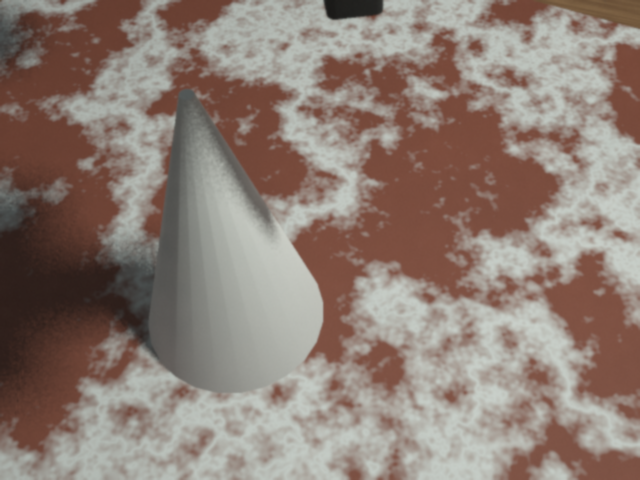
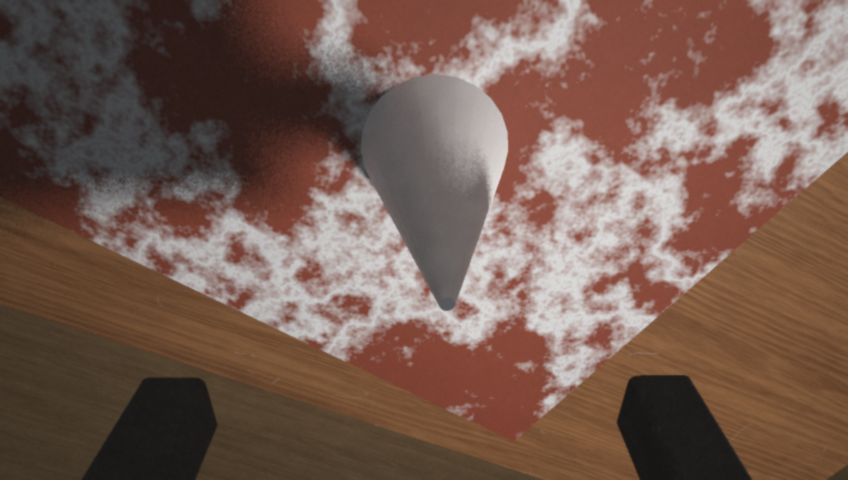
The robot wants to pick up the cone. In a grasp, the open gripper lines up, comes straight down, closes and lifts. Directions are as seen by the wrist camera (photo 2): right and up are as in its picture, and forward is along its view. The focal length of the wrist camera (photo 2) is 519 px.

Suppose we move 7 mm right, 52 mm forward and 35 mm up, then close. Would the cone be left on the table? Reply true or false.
false

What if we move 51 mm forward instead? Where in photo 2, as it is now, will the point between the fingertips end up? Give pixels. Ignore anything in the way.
[419, 352]

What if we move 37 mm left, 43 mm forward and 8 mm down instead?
[296, 384]

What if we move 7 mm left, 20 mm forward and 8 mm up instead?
[390, 347]

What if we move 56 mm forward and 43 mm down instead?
[419, 479]

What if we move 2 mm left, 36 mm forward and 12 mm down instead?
[414, 403]

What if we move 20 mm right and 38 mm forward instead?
[486, 362]

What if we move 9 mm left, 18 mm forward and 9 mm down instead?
[384, 415]

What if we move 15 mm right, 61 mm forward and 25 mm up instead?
[464, 273]
